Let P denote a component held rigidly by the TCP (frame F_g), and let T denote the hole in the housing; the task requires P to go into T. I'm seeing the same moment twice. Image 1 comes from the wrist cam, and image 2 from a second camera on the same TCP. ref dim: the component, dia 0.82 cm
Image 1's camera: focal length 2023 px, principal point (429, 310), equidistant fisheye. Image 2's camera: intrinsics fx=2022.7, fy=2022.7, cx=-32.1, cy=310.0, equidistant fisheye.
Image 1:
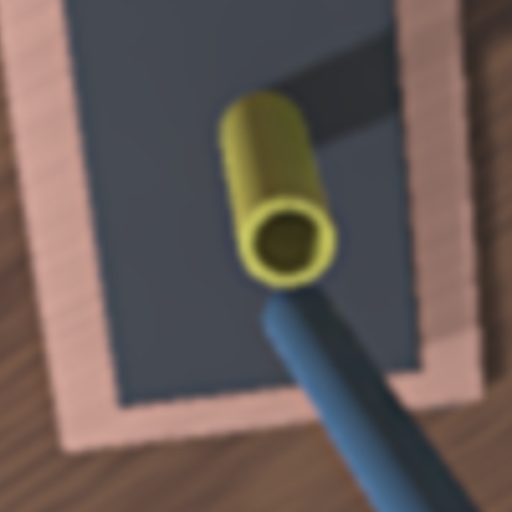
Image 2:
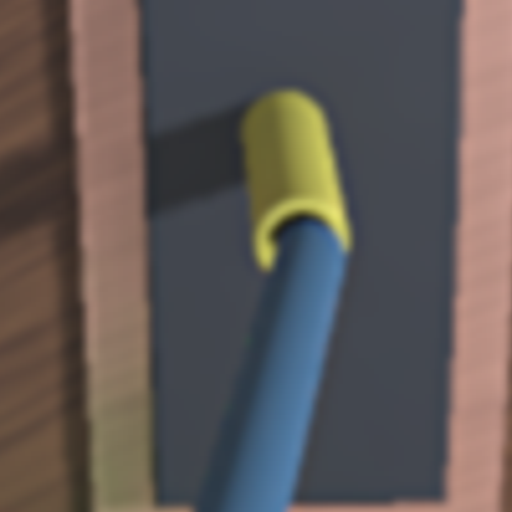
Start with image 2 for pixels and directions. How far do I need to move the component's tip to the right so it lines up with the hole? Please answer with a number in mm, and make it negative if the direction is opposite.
-0.8

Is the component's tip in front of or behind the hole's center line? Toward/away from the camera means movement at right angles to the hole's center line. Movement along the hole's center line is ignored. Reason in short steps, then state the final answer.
Image 2: tip at (310, 254), hole at (301, 244)
Image 1: tip at (298, 315), hole at (288, 242)
Let g be the gap along the axis, d the offset away from image 2's camera, and s the offset to the right in image 2
s ≈ 0.8 mm
In image 2 it looks 1.3 mm out along the axis: 0.39 g + 0.92 d = 1.3
In image 1 it looks 8.5 mm out along the axis: 0.39 g - 0.92 d + 0.03 s = 8.5
Solving: g = 12.5 mm, d = -3.9 mm
So: In front

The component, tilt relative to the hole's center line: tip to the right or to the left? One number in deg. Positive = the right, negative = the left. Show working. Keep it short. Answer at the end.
Tip at (310, 254)
50 mm back along its center line: (254, 462)
If it were straight, that would be at (342, 465)
The difference has a component of 87.0 px to the left
At about 10.67 px/mm, that's 87.0 / 10.67 = 8.2 mm
Its back end leans asin(8.2 / 50) = 9° that way, so its tip points to the right
So: 9
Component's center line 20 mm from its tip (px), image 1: (346, 388)
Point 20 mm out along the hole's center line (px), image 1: (304, 310)
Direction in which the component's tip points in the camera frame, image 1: [-0.31, -0.38, 0.87]
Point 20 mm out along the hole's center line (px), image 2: (311, 313)
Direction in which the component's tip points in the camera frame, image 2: [0.25, -0.41, 0.87]
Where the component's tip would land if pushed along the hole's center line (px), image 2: (303, 213)
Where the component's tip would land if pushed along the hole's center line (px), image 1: (289, 273)
